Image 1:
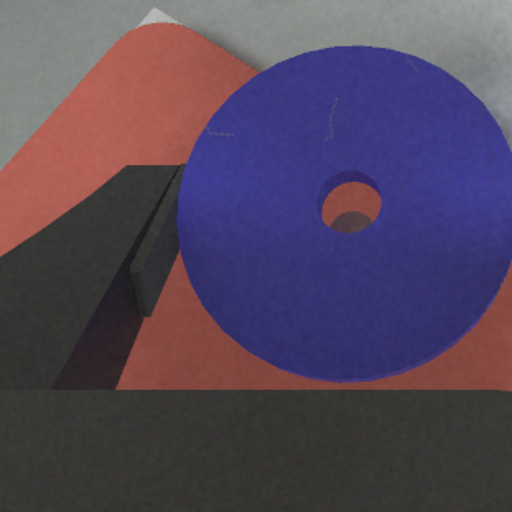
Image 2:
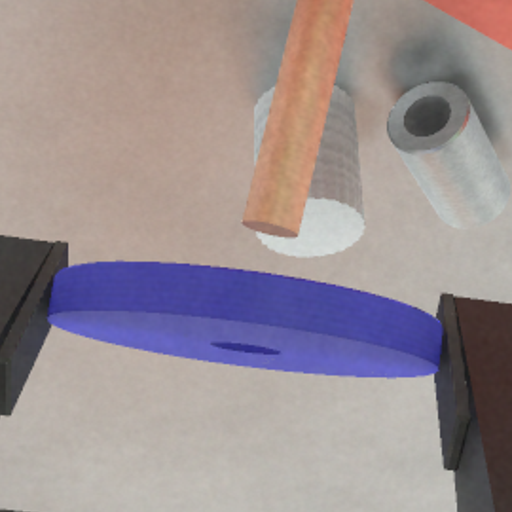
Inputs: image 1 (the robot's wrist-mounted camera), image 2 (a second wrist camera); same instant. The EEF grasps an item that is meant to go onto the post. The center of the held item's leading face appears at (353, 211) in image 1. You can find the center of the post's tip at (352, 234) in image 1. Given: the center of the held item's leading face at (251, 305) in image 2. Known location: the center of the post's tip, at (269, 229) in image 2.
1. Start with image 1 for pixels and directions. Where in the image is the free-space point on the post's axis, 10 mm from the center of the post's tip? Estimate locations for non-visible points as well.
(352, 212)
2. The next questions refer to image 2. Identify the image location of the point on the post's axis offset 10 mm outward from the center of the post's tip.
(248, 317)
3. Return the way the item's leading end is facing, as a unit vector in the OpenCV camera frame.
[0.12, -0.96, 0.24]
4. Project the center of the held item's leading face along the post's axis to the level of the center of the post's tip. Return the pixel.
(269, 230)
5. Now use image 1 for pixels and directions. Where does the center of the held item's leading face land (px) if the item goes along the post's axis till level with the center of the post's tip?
(352, 229)
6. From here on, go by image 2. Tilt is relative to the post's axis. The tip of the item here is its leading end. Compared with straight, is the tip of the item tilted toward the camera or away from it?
The tip is tilted 2° away from the camera.
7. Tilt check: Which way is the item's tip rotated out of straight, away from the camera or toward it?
The tip is rotated 2° away from the camera.
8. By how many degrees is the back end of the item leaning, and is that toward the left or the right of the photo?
5°, toward the right.
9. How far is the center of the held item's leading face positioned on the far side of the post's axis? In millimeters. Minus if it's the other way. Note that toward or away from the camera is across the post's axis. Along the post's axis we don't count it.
0.6
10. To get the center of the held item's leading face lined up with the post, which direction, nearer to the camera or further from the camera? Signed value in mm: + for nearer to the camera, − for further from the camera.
0.6
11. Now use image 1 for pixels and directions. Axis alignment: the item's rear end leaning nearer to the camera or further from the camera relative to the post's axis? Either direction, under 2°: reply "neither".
neither
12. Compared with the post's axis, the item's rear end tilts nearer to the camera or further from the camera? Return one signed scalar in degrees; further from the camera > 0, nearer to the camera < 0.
-1
